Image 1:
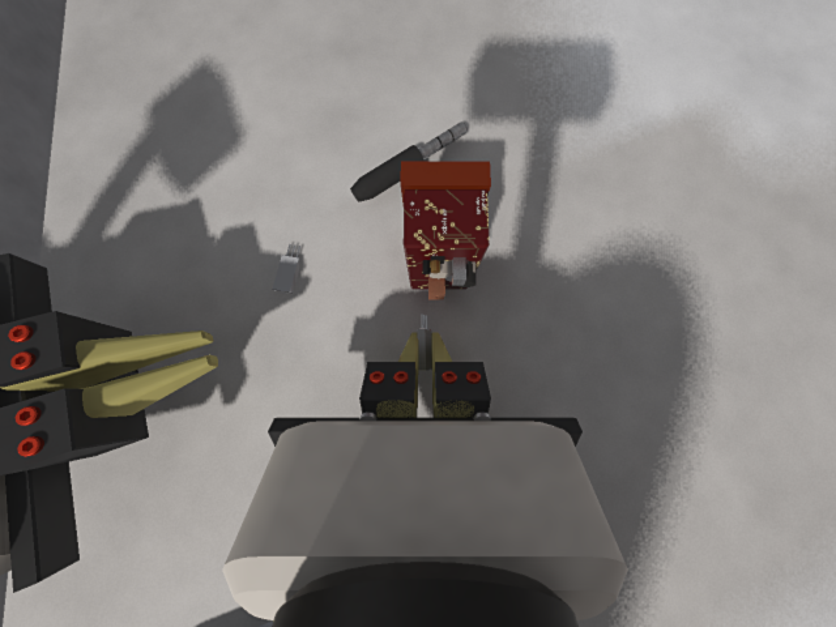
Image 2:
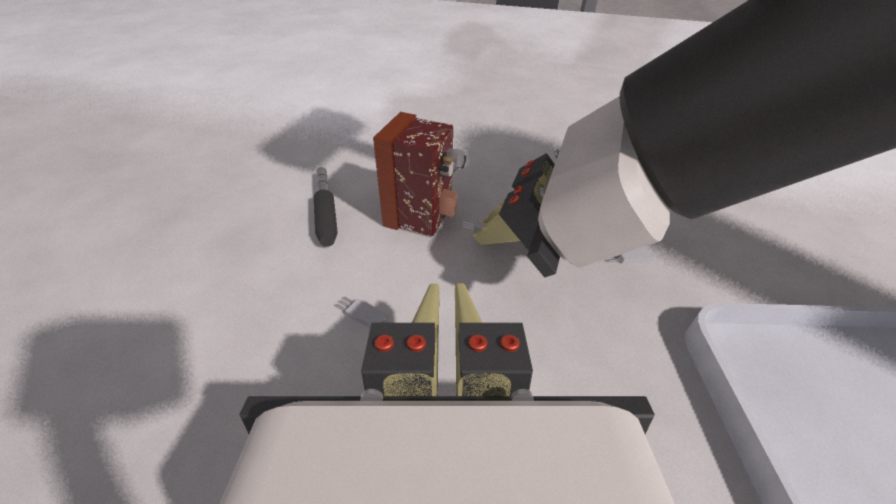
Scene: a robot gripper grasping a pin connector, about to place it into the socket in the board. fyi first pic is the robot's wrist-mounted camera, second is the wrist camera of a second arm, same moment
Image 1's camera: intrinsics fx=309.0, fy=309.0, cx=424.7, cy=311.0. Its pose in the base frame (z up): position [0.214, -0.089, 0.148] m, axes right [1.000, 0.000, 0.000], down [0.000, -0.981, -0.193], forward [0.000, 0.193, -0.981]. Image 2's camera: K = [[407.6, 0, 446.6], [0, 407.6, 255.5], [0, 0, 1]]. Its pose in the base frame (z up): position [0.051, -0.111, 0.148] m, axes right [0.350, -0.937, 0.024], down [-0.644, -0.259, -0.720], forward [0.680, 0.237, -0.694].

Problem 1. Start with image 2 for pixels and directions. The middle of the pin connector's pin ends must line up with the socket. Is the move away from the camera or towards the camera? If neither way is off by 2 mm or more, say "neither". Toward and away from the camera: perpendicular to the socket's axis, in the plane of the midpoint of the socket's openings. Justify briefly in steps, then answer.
Image 2: leading end at (462, 224), socket at (455, 204)
Image 1: leading end at (424, 314), socket at (436, 296)
Let g be the gap along the axis, d the offset away from image 2's camera, and s the offset downward in image 2
s ≈ 9.3 mm
In image 2 it looks 6.5 mm out along the axis: 0.97 g + 0.25 d - 0.01 s = 6.5
In image 1 it looks -5.6 mm across the axis (right is positive): 0.75 d - 0.66 s = -5.6
Solving: g = 6.6 mm, d = 0.7 mm
Answer: neither

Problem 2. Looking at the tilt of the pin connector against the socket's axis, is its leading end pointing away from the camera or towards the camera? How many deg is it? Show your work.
If it were straight, the pin connector would be seen about 77° from end-on
It's seen about 80° from end-on
Its tail end leans 80 - 77 = 3° away from the camera, so its leading end points towards the camera
Answer: Towards, 3°
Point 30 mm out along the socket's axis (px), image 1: (437, 367)
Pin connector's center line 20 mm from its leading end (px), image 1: (425, 359)
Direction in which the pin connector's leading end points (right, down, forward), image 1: [-0.03, -0.99, 0.16]
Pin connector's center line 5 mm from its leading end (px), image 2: (471, 226)
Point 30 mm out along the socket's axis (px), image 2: (509, 217)
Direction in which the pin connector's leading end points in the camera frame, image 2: [-0.95, -0.26, 0.19]
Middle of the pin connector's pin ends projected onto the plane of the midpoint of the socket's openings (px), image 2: (451, 221)
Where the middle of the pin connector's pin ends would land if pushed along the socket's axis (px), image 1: (424, 300)

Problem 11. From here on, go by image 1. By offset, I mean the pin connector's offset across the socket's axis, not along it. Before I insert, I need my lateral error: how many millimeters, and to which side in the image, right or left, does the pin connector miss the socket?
5.5 mm, left
